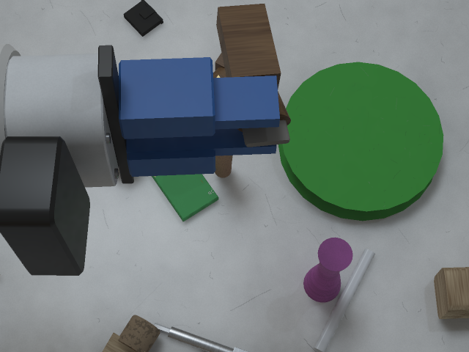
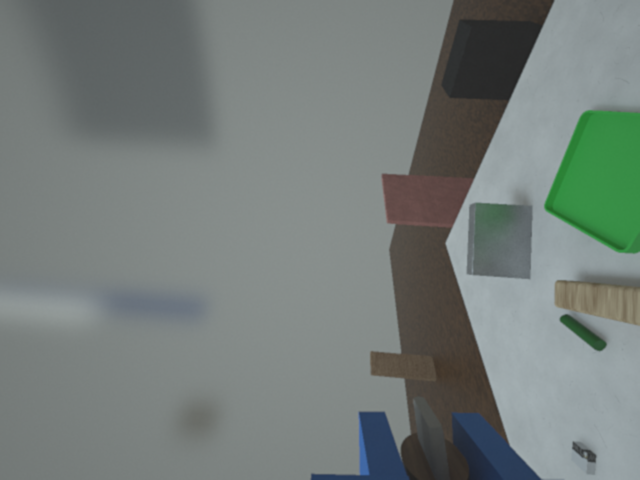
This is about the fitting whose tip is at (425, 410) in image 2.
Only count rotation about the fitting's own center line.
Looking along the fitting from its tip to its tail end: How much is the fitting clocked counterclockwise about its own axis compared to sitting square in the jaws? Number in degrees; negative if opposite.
-4
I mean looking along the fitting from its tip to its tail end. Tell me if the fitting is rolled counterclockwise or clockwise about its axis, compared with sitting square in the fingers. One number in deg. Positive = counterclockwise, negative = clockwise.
-4
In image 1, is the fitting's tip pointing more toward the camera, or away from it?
toward
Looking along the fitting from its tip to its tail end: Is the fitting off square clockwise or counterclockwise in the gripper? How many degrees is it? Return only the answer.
clockwise, 4°
